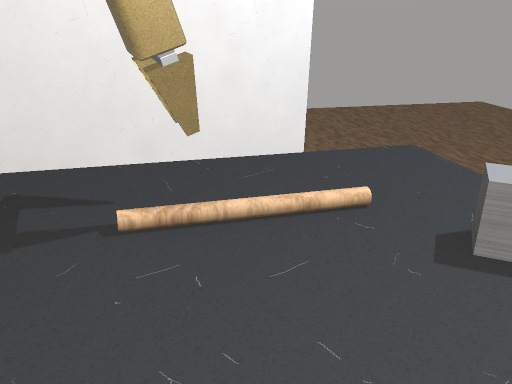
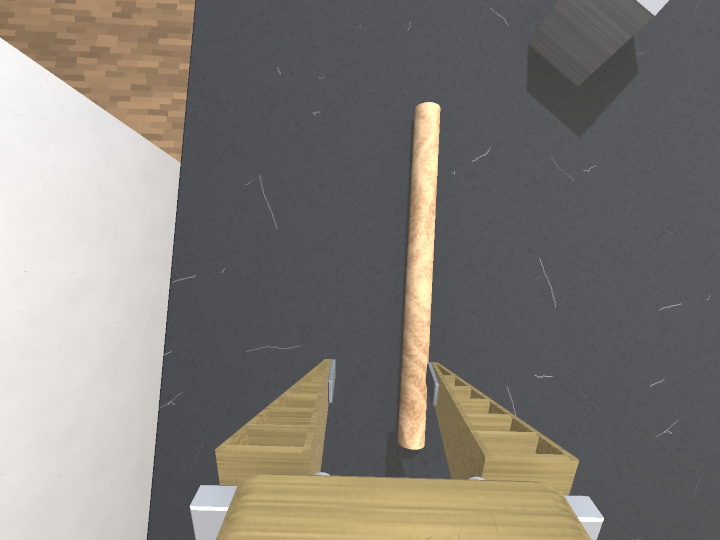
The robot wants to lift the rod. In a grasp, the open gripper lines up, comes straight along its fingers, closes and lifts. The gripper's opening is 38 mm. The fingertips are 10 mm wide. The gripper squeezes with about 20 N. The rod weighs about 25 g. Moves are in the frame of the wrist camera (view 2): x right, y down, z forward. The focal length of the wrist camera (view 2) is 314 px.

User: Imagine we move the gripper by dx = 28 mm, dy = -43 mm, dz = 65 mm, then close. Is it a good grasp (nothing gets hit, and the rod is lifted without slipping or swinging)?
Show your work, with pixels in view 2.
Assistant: Open fingertips: (388, 267) and (449, 269)
Their height above the table: 7 mm
Way in: clear.
The fingers overlap it by 11 mm from their tips.
Width at the pads: 15 mm
Once gripped, the pads press on it head-on.
Weight: about 25 g
Center of mass: (419, 271)
The pads can hold that.
Answer: Yes
